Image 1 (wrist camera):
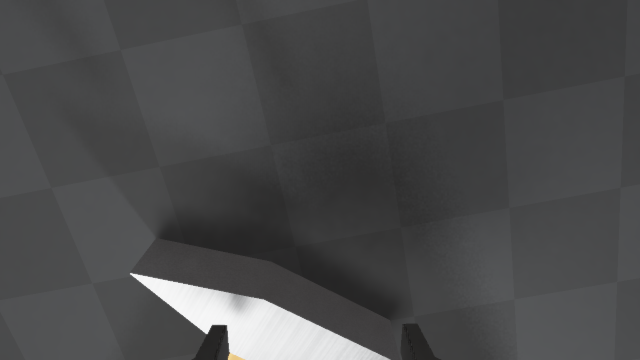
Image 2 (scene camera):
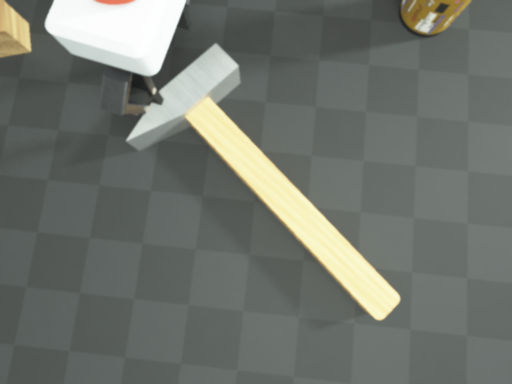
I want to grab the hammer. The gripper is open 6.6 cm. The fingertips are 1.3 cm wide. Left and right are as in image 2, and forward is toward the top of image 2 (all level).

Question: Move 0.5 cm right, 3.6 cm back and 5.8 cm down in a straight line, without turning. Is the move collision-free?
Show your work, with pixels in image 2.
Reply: Path of the gripper's tip: [169, 62] to [189, 127]
Height above the table: 4.6 cm to -1.2 cm
After 1.9 cm, a finger hits the hammer at [156, 114].
Answer: No
